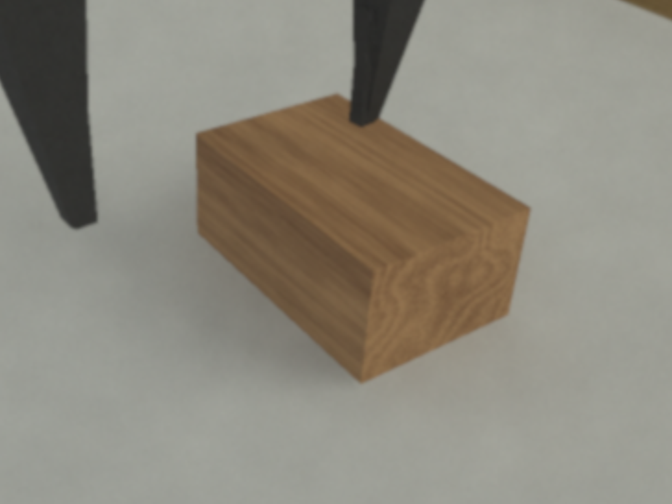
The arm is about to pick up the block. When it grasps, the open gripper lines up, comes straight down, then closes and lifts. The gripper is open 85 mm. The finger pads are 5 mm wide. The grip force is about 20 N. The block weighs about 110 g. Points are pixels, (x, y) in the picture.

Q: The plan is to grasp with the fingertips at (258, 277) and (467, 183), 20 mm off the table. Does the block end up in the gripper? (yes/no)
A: yes
